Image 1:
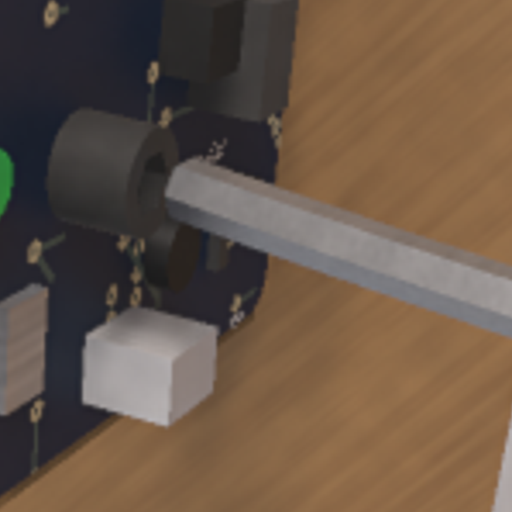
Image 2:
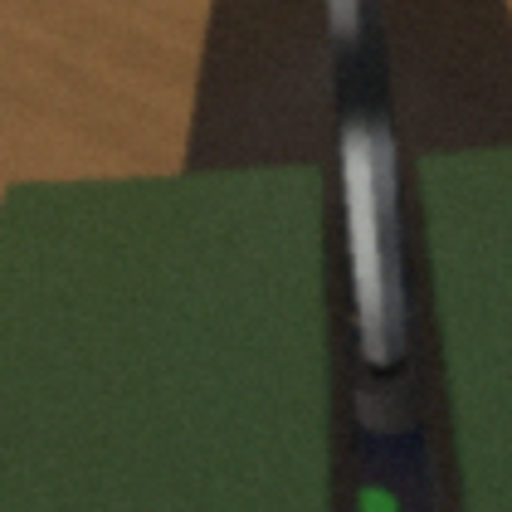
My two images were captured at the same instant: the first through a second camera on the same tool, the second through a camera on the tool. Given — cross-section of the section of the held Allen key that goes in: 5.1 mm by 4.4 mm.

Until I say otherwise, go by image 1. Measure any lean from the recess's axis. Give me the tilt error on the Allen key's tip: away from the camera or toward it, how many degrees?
Away from the camera, 3°
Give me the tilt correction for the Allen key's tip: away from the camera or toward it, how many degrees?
Toward the camera, 3°
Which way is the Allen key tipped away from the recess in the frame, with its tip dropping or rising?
rising
